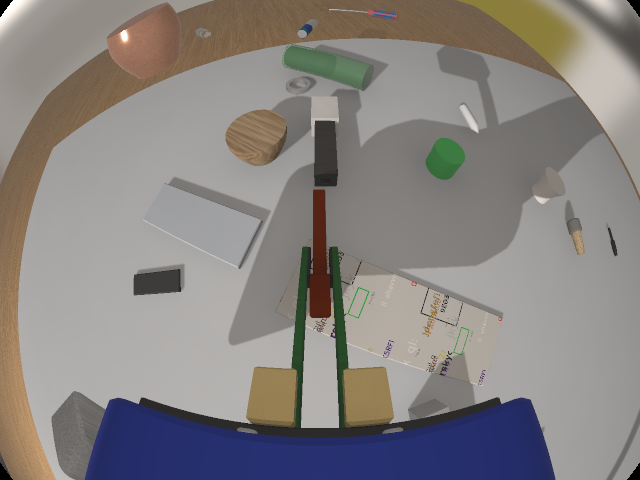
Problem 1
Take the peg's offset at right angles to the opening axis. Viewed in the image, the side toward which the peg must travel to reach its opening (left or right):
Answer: Right
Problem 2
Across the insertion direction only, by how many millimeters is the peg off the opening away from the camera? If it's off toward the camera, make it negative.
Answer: -2.3 mm
